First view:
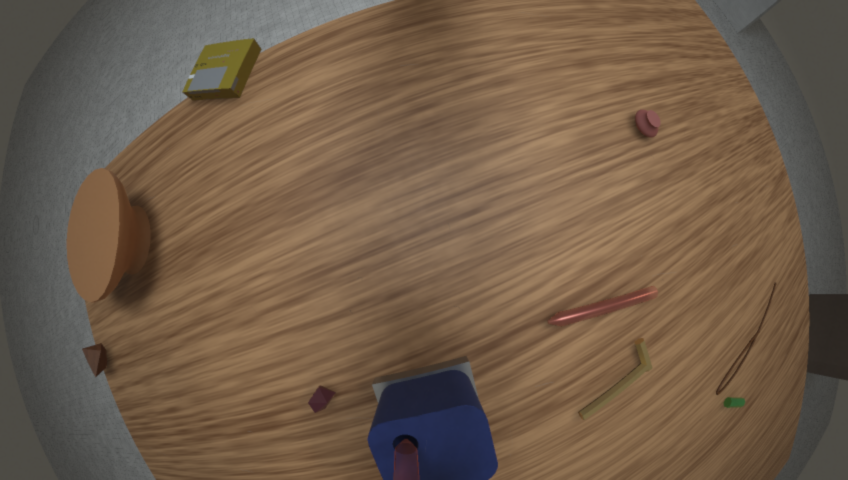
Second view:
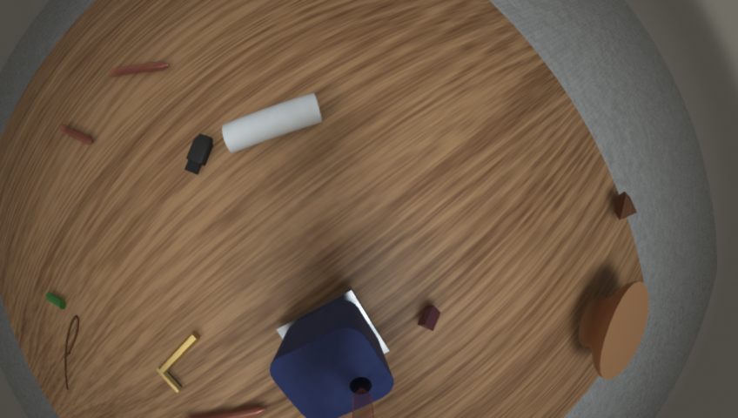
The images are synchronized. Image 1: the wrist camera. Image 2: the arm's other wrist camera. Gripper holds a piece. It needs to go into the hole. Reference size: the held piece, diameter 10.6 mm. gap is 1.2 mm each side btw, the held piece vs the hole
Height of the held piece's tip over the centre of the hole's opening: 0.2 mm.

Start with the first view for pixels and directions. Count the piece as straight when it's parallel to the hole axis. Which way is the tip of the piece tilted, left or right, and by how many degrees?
Left, 2.9 degrees
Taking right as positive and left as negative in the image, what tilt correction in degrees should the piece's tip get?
2.9°
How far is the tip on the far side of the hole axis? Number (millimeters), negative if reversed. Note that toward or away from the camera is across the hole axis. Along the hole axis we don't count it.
-3
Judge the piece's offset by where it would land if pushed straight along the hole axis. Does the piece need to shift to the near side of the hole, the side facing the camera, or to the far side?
far
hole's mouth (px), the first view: [405, 444]
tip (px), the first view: [405, 440]
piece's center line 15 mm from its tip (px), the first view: [406, 457]
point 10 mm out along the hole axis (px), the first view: [404, 455]
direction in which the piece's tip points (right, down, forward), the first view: [-0.06, 0.07, 1.00]
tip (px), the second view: [361, 389]
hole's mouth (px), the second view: [360, 385]
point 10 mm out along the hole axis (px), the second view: [362, 395]
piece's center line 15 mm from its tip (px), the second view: [362, 404]
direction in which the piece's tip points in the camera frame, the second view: [-0.06, 0.07, 1.00]
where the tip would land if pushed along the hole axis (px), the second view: [361, 389]
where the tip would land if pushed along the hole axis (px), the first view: [405, 440]
